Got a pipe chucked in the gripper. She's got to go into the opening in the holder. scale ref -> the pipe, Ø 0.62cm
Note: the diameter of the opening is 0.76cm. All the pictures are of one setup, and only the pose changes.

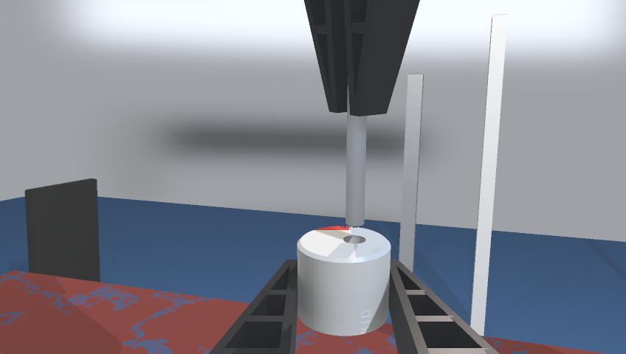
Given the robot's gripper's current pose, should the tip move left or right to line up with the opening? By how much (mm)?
0 mm

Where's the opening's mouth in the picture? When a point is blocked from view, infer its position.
(354, 239)

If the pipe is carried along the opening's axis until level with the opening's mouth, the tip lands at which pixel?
(354, 239)

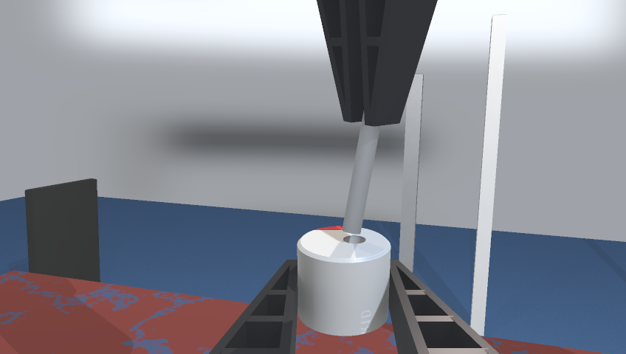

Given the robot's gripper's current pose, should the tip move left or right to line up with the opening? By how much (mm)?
1 mm right

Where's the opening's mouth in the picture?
(354, 239)

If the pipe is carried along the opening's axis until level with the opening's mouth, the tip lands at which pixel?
(351, 240)

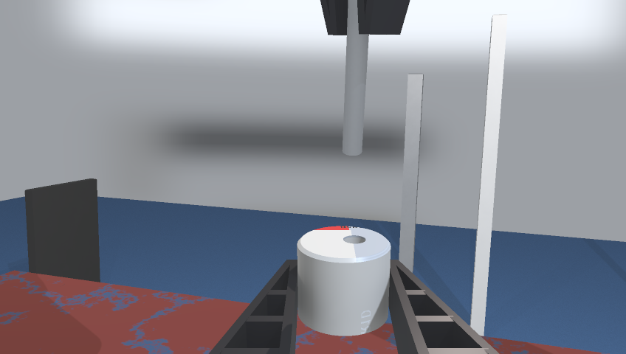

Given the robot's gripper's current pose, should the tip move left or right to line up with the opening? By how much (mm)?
1 mm right

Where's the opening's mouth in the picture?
(354, 239)

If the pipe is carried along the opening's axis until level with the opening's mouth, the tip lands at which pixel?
(350, 241)

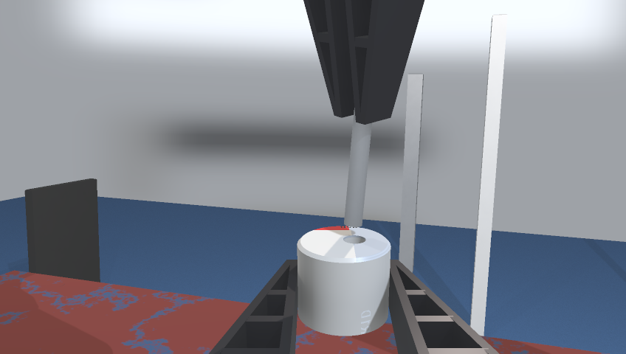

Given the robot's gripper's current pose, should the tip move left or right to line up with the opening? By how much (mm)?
1 mm right

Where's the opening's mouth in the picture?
(354, 239)

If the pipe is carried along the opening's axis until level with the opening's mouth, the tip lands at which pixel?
(352, 234)
